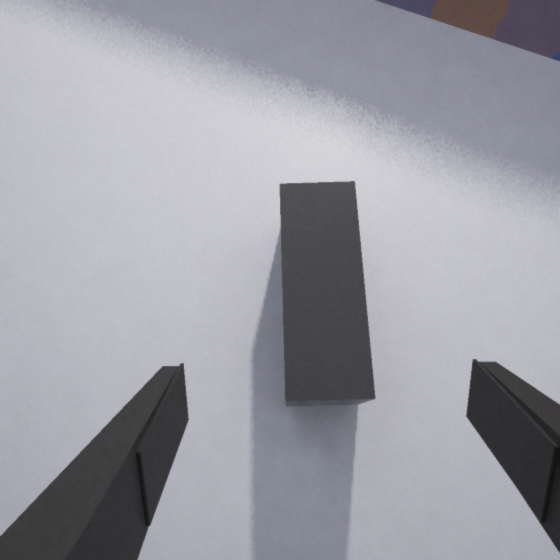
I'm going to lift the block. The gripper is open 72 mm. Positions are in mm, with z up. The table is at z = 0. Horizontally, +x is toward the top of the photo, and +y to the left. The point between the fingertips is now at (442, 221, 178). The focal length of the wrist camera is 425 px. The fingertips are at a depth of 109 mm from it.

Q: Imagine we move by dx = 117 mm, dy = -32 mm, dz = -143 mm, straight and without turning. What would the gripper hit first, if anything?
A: The block
